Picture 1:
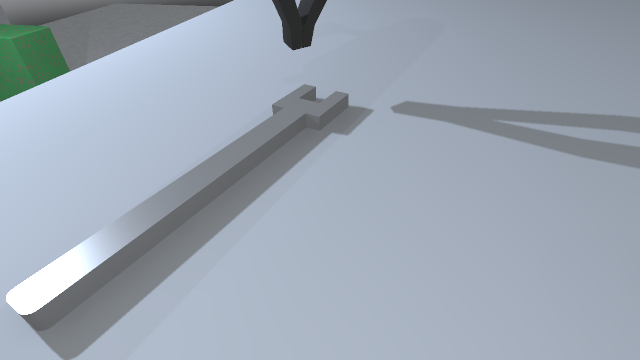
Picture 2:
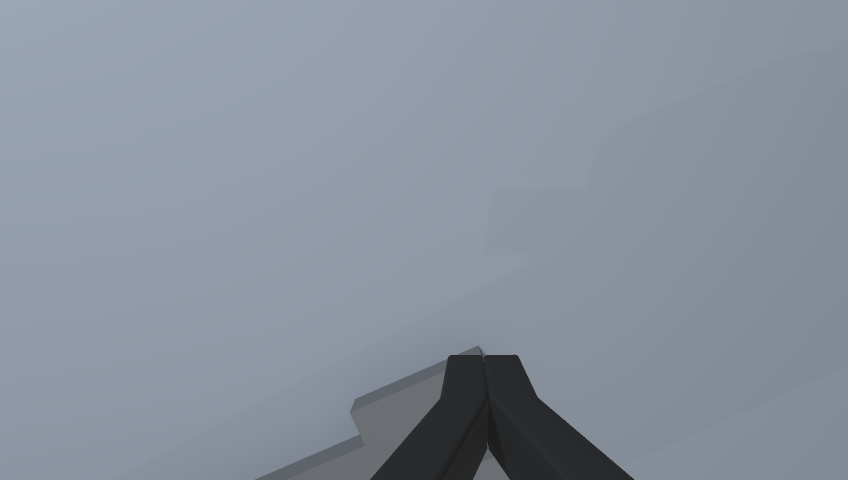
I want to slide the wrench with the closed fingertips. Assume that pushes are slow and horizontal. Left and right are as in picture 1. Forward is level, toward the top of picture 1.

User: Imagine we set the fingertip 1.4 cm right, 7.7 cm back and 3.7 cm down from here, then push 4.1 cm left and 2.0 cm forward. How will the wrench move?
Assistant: It slides, and turns counterclockwise by about 15° (seen from above).
